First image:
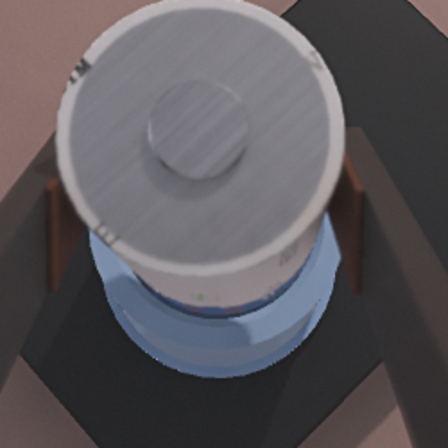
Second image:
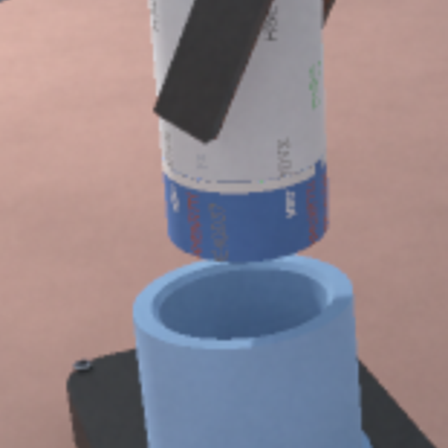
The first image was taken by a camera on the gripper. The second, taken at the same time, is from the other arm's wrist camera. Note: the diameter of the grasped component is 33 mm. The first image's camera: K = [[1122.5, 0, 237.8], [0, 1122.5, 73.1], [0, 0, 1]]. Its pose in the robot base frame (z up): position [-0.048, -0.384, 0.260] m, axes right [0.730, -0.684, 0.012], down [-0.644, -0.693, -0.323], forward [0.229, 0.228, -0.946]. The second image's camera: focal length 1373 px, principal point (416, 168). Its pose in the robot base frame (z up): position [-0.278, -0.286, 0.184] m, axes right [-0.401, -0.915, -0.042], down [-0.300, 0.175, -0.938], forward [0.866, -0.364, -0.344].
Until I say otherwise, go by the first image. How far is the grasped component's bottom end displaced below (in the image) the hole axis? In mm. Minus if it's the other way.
3
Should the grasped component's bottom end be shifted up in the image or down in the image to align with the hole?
up
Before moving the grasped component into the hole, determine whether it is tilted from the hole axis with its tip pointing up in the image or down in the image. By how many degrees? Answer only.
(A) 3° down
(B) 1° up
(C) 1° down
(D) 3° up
D
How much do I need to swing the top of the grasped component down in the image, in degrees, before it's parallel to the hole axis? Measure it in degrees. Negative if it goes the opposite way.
-3
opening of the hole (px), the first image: (217, 217)
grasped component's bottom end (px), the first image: (219, 213)
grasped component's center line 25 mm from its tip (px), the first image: (213, 186)
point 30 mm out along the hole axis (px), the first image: (216, 178)
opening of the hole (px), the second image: (243, 297)
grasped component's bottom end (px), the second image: (248, 227)
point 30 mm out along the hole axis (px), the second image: (230, 163)
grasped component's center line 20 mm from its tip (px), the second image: (243, 137)
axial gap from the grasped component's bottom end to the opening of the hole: 16 mm
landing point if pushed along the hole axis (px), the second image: (255, 297)
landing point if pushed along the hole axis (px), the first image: (220, 231)
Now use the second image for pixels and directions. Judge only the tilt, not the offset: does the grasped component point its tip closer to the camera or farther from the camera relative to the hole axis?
farther
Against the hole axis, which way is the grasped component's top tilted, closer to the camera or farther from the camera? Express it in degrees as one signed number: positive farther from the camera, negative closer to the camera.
-3
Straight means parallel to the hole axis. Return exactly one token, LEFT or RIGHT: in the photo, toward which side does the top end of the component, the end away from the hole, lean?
RIGHT
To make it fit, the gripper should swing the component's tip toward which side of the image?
Right
